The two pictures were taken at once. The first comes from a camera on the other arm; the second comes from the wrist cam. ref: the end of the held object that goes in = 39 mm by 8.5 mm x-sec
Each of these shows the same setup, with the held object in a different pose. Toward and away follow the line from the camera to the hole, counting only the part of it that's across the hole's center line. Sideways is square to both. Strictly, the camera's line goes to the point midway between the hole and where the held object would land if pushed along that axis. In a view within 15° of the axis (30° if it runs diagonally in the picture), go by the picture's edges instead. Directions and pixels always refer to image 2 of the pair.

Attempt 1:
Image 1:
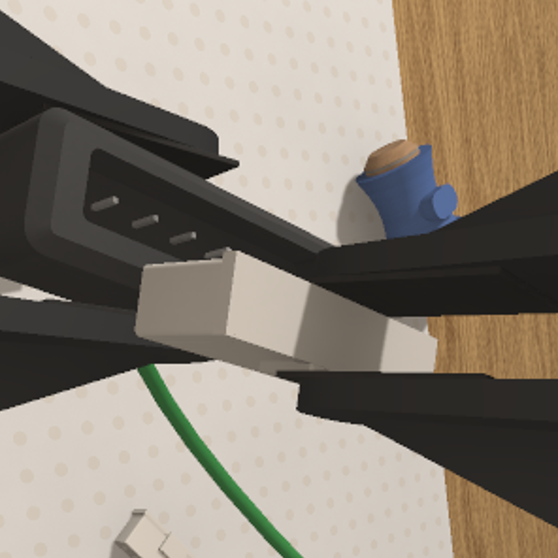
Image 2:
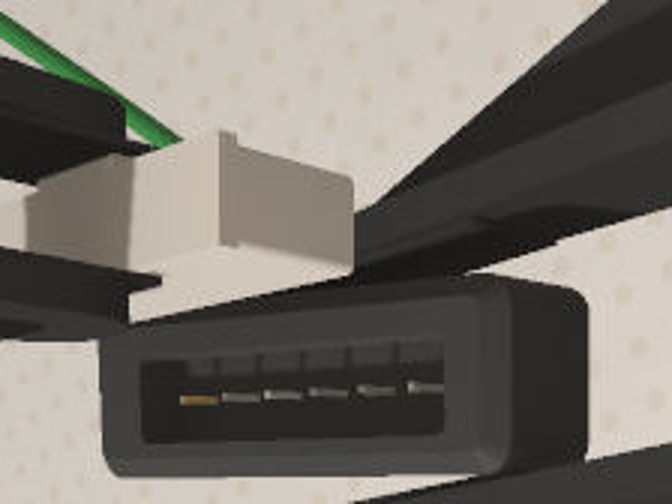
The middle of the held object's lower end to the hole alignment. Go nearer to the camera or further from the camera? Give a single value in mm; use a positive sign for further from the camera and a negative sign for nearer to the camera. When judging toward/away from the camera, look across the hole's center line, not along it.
-6.2
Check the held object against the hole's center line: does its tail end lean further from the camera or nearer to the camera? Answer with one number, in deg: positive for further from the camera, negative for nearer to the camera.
7
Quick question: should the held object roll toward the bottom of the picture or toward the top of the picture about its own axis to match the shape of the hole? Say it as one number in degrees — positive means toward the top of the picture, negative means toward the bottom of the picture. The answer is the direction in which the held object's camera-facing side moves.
-3
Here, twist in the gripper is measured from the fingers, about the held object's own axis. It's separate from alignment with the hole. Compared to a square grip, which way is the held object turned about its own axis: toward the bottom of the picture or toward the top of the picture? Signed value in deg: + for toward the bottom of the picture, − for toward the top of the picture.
0
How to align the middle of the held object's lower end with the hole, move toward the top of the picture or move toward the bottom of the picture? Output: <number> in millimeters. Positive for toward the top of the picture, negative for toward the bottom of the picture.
-11.8
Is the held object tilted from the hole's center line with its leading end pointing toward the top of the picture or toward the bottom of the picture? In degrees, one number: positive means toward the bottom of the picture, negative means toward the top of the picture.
3
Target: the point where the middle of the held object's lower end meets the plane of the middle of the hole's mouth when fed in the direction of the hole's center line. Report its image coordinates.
(242, 265)

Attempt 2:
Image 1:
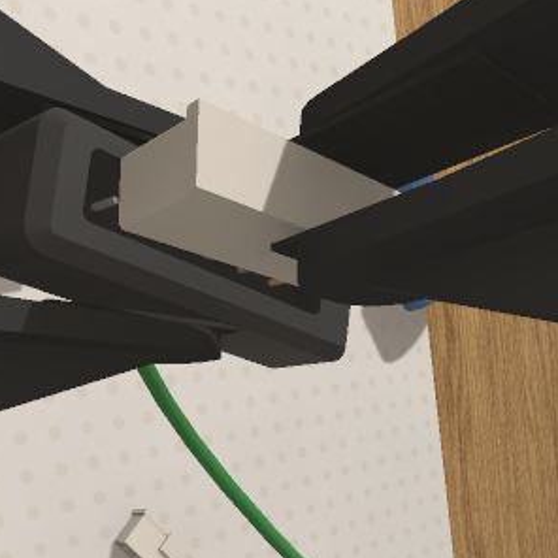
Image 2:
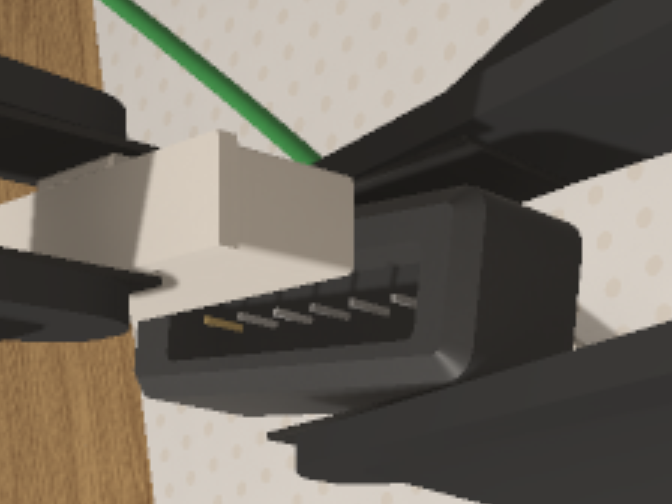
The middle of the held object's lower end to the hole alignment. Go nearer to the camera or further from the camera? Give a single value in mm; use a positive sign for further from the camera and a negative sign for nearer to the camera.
0.8
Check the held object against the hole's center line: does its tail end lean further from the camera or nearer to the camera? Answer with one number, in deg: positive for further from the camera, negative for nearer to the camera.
-4
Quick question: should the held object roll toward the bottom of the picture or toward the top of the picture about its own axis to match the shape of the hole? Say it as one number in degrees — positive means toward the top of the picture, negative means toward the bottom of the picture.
-4
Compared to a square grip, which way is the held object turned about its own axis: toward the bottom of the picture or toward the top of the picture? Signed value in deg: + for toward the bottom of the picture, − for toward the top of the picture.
0
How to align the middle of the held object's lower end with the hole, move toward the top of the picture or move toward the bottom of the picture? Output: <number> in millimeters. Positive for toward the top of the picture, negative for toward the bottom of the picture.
-2.6
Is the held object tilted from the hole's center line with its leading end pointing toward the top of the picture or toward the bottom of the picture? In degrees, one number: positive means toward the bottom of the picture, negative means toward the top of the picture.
-3
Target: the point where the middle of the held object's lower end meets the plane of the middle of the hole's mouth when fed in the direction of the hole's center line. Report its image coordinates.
(292, 282)

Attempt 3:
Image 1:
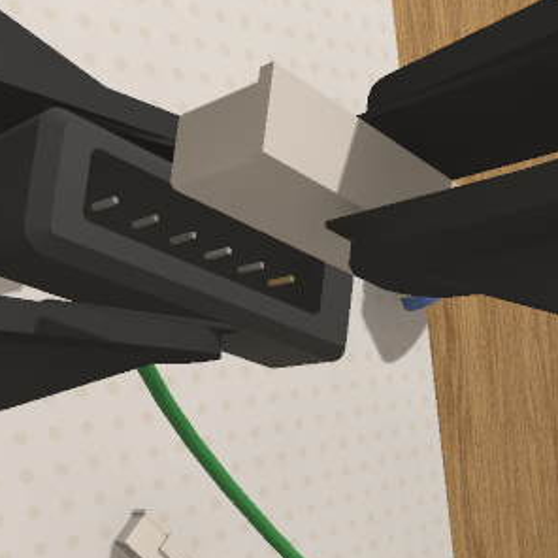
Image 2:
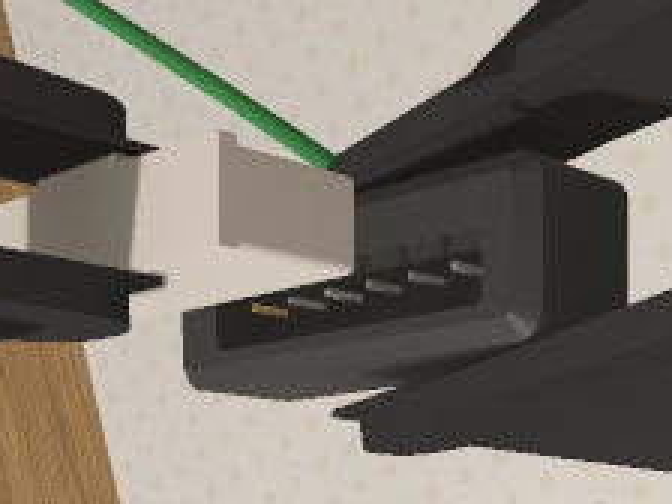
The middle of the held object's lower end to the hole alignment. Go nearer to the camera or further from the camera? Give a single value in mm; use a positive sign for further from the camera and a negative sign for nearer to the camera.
0.0
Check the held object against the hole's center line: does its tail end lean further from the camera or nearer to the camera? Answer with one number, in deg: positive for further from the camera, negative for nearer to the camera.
0
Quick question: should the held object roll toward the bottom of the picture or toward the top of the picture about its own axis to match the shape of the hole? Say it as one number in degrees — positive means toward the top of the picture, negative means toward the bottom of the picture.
0
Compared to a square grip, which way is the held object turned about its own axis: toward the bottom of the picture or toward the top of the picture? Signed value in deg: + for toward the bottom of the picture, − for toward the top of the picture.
0
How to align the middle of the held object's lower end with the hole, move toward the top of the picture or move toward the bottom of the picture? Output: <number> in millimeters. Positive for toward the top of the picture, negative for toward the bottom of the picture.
0.0
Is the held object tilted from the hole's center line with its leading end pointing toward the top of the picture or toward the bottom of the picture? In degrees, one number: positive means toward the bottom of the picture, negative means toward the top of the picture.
0
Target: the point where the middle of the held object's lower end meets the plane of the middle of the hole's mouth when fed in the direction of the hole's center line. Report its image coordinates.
(337, 286)

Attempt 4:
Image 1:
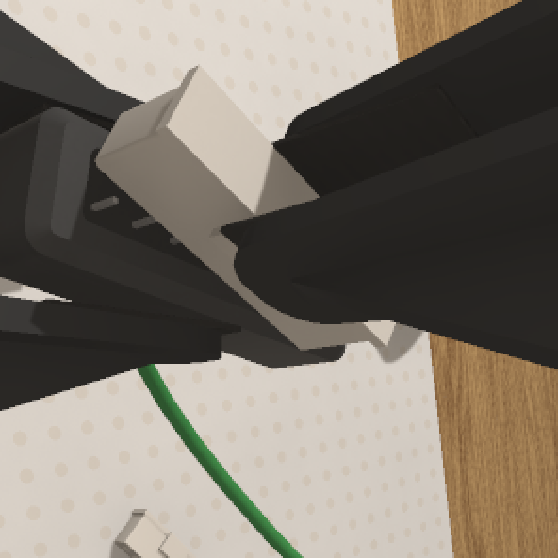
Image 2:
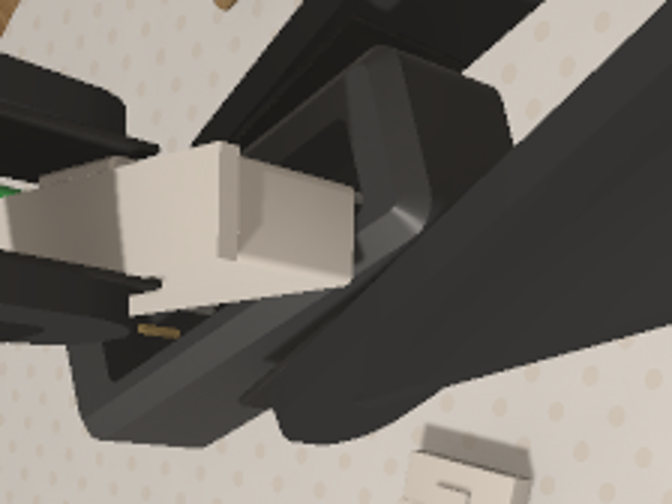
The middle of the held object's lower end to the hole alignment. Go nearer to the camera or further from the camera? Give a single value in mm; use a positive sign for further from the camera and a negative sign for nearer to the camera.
-0.3
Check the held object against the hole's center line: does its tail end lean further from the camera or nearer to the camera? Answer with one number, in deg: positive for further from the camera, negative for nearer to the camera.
0
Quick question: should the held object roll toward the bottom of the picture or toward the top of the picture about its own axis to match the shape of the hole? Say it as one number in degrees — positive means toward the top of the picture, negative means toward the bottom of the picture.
20
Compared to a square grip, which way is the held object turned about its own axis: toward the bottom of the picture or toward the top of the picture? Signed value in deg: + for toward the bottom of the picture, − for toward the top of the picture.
3
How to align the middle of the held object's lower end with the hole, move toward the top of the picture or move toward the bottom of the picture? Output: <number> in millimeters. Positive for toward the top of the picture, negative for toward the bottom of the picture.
-0.1
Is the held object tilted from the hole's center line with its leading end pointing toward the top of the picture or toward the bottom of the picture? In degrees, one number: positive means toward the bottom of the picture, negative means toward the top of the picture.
0
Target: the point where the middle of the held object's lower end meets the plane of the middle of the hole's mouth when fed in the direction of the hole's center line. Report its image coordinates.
(215, 260)

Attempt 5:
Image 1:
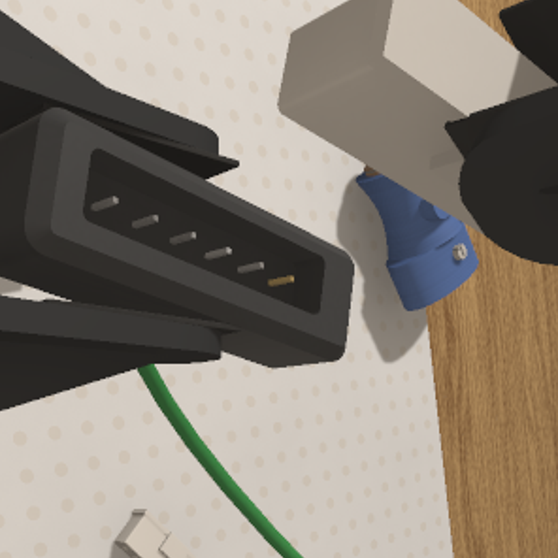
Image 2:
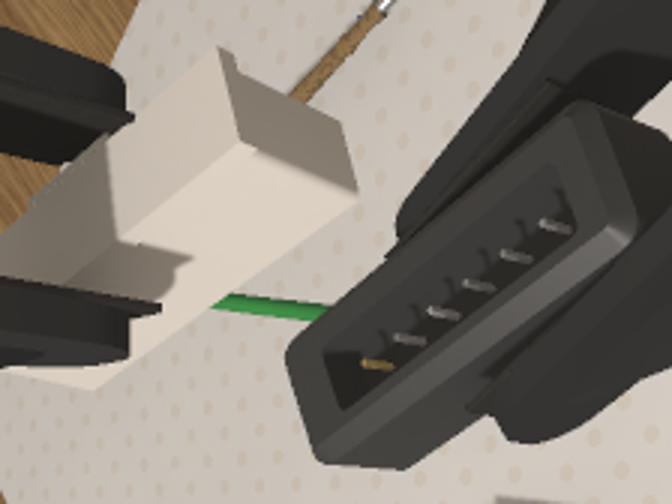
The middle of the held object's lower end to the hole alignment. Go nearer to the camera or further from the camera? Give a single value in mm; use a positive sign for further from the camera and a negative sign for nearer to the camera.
2.0
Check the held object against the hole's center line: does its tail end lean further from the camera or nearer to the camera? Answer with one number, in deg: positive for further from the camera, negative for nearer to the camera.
-3
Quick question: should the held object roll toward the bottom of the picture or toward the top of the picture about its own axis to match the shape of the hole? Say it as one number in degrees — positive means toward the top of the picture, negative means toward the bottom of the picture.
3
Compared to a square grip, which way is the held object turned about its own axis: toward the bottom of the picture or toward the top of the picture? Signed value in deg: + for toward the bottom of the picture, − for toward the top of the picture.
-21
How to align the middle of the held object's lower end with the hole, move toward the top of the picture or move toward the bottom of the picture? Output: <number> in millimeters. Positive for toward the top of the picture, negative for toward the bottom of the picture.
1.9
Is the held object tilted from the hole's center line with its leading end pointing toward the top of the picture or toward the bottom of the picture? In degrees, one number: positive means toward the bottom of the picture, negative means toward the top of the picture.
5
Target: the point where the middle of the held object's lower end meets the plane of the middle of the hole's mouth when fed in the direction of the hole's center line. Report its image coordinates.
(448, 314)

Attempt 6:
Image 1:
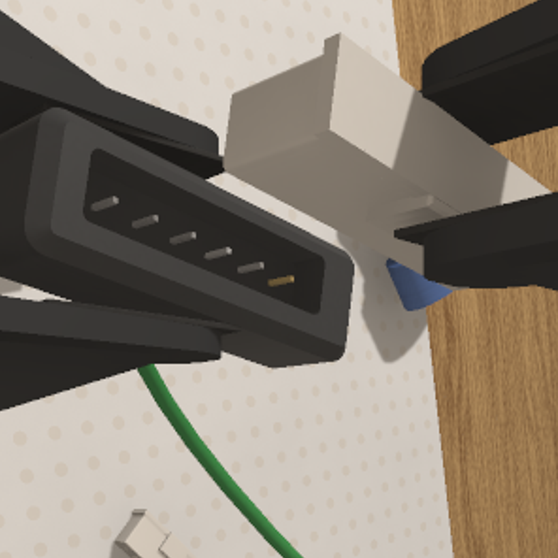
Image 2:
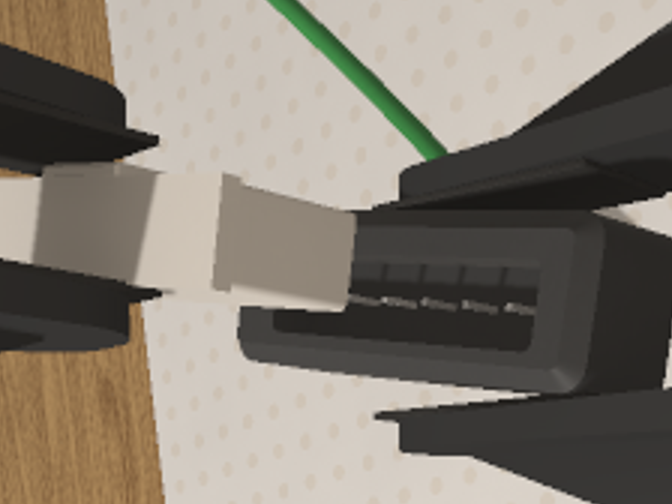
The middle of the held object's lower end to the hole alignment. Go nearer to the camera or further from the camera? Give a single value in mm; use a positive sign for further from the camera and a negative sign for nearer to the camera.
0.1
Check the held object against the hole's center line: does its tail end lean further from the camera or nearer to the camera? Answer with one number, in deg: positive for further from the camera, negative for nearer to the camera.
0
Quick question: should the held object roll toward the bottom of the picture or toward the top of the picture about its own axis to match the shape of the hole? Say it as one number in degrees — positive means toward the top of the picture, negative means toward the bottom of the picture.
0
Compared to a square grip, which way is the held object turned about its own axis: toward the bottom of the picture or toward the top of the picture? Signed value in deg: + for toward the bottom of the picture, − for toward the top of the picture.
10
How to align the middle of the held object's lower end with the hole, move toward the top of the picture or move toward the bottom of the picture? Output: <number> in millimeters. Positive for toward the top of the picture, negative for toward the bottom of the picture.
-0.3
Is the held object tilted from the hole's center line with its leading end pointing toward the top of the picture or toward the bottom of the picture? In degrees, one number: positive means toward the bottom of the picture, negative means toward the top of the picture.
0
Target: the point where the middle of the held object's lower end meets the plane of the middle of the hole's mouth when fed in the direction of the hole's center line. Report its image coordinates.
(396, 296)
